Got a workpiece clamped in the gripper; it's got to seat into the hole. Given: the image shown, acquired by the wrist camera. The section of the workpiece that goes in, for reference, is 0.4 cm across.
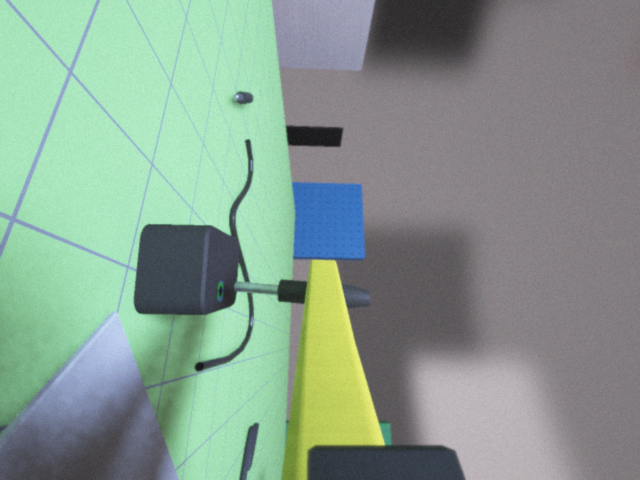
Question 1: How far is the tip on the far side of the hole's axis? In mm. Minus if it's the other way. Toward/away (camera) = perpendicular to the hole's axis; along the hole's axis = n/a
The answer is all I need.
-3.1

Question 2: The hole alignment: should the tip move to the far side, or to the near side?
Far side
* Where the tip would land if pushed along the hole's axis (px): (218, 286)
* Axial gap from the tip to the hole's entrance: 6.3 mm
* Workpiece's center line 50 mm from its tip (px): (364, 297)
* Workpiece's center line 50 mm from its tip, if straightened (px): (362, 288)
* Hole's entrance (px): (220, 291)
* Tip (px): (234, 286)

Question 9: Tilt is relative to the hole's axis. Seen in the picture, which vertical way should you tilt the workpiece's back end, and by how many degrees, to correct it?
Up, 4°
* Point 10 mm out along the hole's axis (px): (245, 291)

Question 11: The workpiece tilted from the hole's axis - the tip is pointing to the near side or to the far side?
Far side

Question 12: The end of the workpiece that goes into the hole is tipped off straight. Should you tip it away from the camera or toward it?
toward
